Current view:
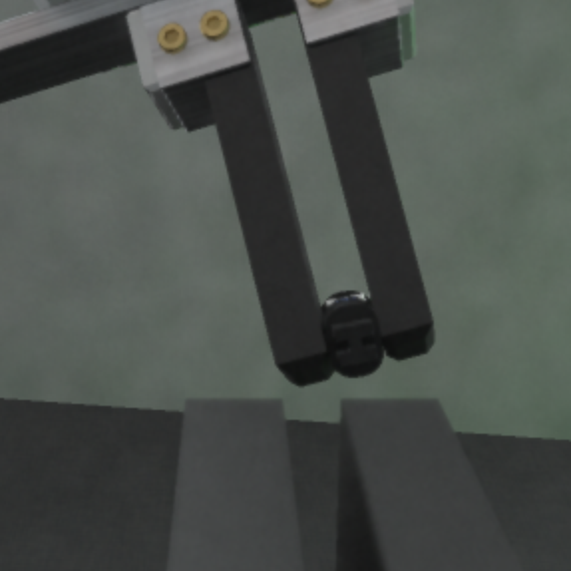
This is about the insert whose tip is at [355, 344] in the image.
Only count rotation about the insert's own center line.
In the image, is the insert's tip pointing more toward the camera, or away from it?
toward
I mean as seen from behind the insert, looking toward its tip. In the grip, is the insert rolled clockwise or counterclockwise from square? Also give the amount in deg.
5° counterclockwise
